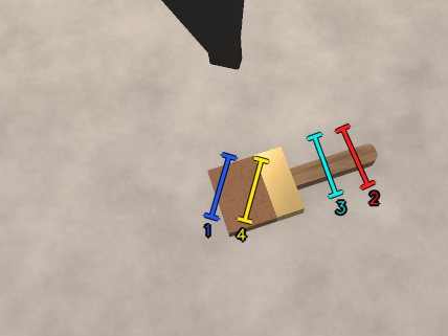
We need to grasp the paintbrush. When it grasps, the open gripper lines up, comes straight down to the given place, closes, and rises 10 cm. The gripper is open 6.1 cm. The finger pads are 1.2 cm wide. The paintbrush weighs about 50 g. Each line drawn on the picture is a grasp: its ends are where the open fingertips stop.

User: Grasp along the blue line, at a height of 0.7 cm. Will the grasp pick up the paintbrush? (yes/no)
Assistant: no
